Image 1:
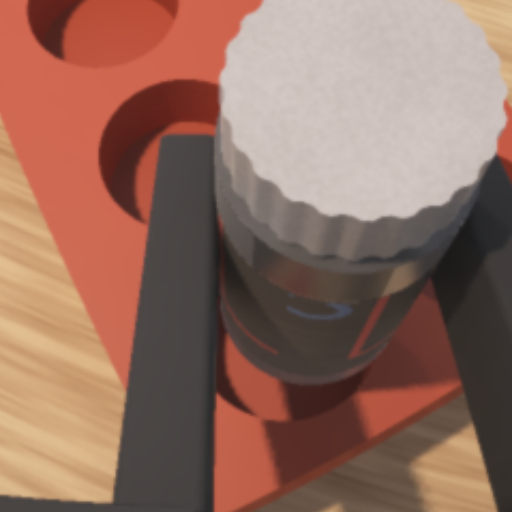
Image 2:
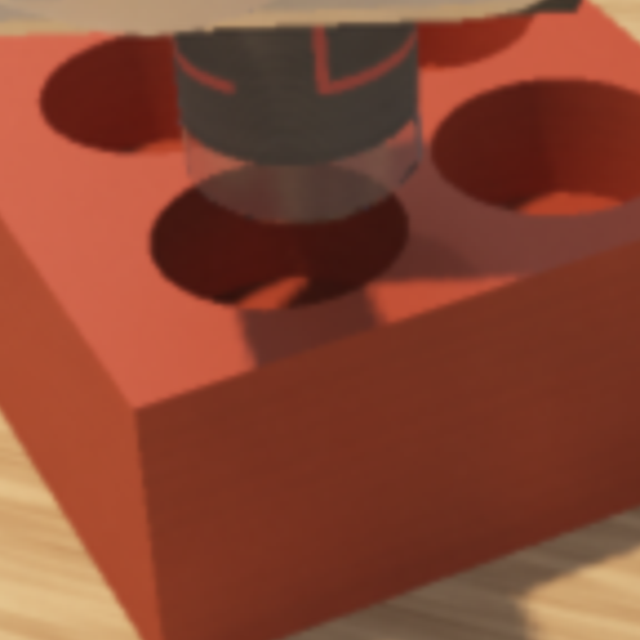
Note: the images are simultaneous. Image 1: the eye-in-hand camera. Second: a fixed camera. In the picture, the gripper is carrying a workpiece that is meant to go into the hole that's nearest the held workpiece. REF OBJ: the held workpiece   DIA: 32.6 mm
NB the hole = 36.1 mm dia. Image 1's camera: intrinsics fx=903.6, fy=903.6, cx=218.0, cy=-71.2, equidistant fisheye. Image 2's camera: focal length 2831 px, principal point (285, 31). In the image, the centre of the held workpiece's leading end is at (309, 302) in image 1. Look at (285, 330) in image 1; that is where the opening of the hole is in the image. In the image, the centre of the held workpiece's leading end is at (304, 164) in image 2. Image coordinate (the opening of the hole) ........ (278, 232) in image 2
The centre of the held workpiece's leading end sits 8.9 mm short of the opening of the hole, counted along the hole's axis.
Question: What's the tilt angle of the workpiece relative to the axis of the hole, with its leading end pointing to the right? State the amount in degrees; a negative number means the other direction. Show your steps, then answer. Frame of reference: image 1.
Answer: Leading end at (309, 302)
50 mm back along its center line: (337, 198)
If it were straight, that would be at (337, 198)
The difference has a component of 0.0 px to the left
At about 7.4 px/mm, that's 0.0 / 7.4 = 0.0 mm
Its top leans asin(0.0 / 50) = 0° that way
=> 0
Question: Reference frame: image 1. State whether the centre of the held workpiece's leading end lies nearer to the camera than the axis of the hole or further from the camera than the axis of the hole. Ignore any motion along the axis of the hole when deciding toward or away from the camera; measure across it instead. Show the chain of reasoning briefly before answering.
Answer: Image 1: leading end at (309, 302), hole at (285, 330)
Image 2: leading end at (304, 164), hole at (278, 232)
Let g be the gap along the axis, d the offset away from image 1's camera, and s the offset to the right in image 1
s ≈ 3.1 mm
In image 1 it looks 6.1 mm out along the axis: 0.26 g + 0.97 d - 0.03 s = 6.1
In image 2 it looks 8.8 mm out along the axis: 0.83 g + 0.52 d - 0.2 s = 8.8
Solving: g = 8.8 mm, d = 4.0 mm
=> further
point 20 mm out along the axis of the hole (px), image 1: (291, 301)
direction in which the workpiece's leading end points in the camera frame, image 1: [0.01, 0.64, 0.77]
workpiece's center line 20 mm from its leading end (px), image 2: (294, 38)
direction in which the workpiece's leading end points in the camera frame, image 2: [0.07, 0.86, 0.50]
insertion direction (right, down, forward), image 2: [0.07, 0.86, 0.50]
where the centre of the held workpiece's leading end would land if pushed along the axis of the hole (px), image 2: (308, 218)
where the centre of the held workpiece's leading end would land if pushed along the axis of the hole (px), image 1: (306, 314)
